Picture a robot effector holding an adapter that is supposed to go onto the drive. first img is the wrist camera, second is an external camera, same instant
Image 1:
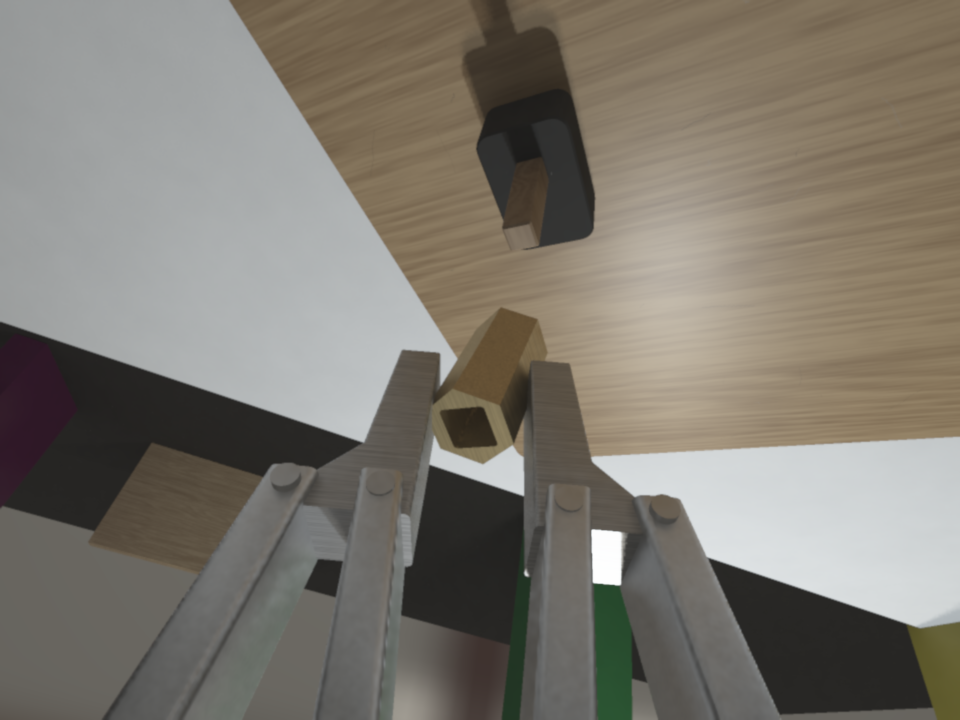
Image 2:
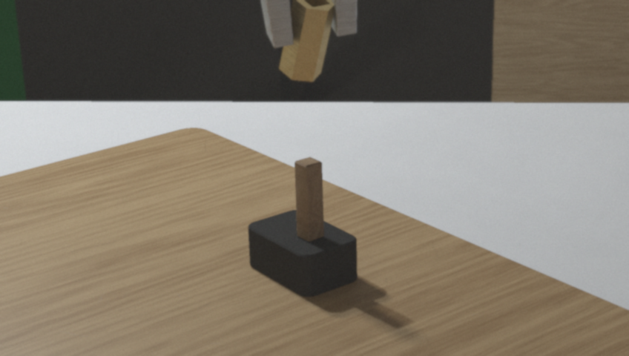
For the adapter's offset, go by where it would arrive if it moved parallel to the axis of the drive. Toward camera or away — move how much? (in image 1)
1.7 mm away from the camera.
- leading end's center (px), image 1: [512, 339]
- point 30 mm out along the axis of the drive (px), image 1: [507, 305]
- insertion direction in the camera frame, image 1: [0.16, -0.76, 0.63]
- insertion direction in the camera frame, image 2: [0.03, 0.93, 0.36]

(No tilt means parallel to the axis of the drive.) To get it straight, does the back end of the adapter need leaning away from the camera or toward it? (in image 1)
Away from the camera

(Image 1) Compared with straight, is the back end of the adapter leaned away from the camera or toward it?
Toward the camera
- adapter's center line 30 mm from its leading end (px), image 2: [312, 11]
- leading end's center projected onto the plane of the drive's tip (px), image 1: [530, 234]
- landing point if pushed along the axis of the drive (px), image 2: [302, 162]
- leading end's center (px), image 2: [299, 71]
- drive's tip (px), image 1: [520, 237]
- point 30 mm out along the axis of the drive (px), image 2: [306, 98]
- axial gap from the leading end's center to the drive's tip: 43.4 mm
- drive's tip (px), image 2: [308, 161]

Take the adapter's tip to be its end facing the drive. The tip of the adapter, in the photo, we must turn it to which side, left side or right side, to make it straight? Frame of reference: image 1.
left

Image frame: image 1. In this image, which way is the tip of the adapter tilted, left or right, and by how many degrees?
Right, 9 degrees
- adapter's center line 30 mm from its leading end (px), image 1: [476, 411]

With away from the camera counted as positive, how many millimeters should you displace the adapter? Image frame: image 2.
2.1 mm
